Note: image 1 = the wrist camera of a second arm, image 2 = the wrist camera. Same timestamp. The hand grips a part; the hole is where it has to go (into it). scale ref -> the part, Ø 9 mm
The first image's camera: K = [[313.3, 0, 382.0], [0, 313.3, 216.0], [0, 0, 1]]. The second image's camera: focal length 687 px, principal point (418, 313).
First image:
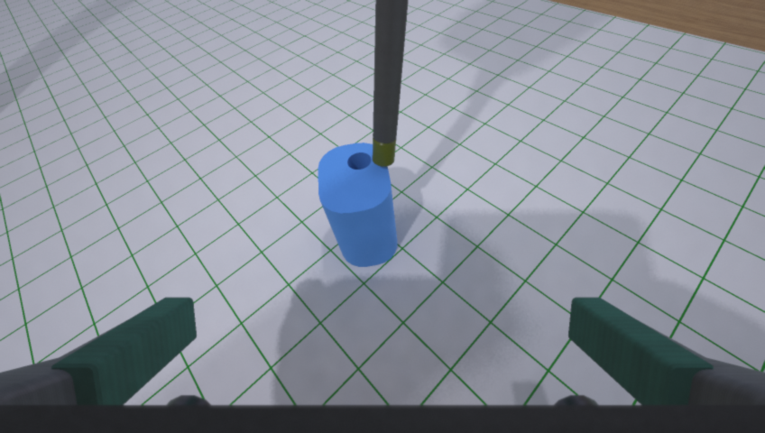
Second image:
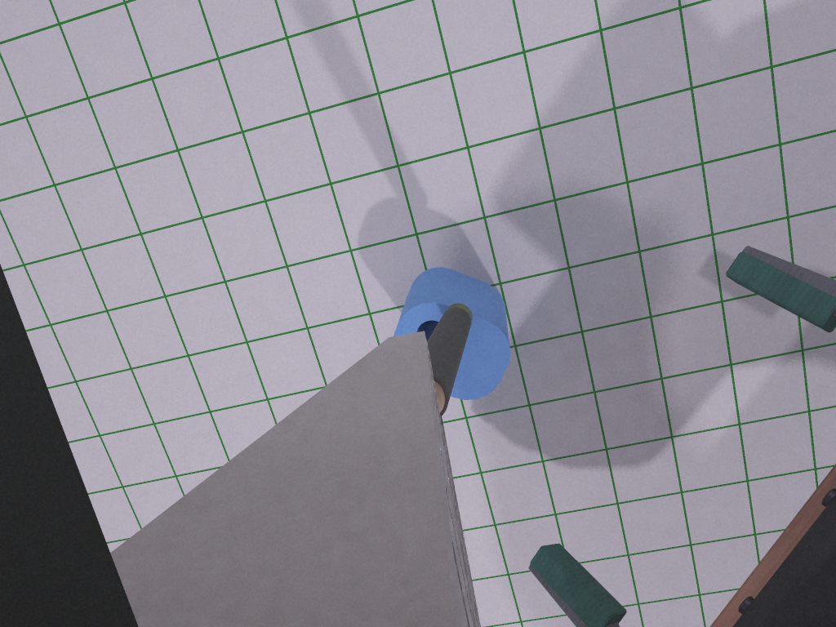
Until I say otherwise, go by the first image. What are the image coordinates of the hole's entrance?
(359, 160)

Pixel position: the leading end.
(383, 161)

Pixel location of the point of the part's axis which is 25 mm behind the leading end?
(386, 103)

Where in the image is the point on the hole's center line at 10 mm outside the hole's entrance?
(355, 142)

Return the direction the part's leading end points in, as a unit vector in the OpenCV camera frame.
[-0.04, 0.67, 0.74]

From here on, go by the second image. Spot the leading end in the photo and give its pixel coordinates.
(458, 317)

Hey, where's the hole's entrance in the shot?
(432, 335)

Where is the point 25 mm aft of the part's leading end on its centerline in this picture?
(452, 330)

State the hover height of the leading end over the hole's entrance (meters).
0.002 m

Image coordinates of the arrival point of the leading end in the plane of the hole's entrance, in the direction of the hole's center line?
(458, 314)

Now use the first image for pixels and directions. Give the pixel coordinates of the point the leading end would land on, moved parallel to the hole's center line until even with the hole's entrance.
(383, 165)

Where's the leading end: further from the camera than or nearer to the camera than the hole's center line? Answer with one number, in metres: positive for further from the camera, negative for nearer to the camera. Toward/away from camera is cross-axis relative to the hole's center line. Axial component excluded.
-0.005

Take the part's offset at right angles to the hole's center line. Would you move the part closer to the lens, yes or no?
No

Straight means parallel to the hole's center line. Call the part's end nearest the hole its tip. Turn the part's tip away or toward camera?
away

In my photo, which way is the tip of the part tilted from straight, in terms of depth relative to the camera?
Toward the camera

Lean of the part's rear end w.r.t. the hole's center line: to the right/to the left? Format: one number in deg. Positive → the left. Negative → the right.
-9

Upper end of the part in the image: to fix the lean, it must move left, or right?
left

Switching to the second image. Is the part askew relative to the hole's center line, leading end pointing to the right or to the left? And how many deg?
Right, 3°

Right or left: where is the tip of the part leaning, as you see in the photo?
right
